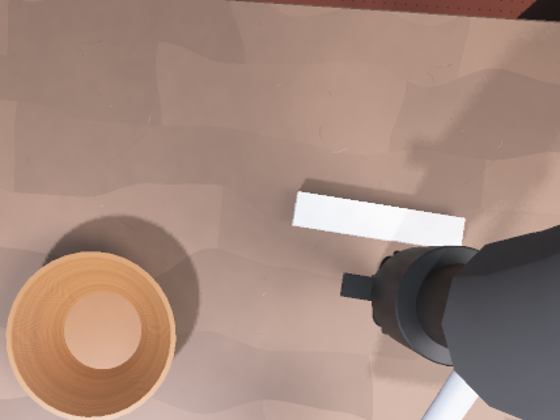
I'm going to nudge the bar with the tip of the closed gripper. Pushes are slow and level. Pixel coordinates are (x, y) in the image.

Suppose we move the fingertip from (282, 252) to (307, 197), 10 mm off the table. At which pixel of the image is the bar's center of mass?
(377, 221)

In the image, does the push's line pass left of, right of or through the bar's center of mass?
Left of it

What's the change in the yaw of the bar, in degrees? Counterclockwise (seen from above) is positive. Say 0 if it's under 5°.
-20
